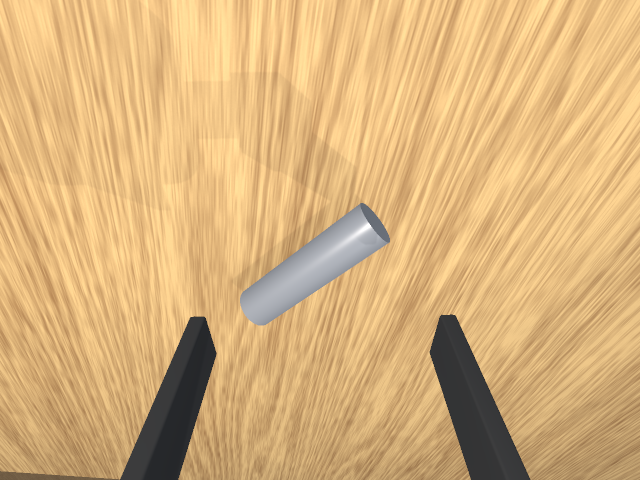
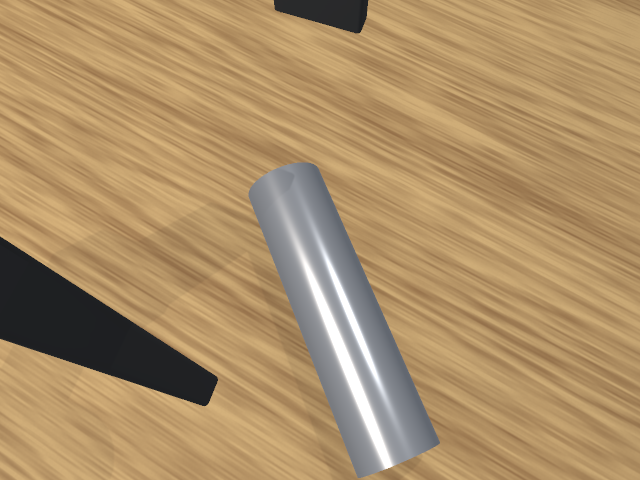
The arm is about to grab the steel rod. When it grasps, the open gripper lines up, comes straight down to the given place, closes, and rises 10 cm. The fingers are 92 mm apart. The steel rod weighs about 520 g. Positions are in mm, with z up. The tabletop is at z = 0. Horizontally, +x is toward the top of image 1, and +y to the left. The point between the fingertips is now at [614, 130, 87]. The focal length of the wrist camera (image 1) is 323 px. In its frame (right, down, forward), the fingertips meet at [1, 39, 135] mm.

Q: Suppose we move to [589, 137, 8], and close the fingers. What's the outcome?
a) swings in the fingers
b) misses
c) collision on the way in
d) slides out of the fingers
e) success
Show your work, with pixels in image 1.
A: Open fingertips: [241, 261] and [380, 260]
Their height above the table: 8 mm
Way in: clear.
The fingers overlap it by 21 mm from their tips.
Width at the pads: 62 mm
Once gripped, the pads press on it head-on.
Weight: about 520 g
Center of mass: [310, 268], 2 mm horizontally from the middle of where it's gripped
The pads can hold that.
Answer: e

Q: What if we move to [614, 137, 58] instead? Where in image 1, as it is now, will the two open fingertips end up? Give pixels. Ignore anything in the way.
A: [215, 285] and [402, 284]

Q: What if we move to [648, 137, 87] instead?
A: [174, 270] and [432, 268]

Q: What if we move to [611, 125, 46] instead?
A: [244, 273] and [418, 272]

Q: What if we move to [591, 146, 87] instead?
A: [187, 366] and [388, 364]
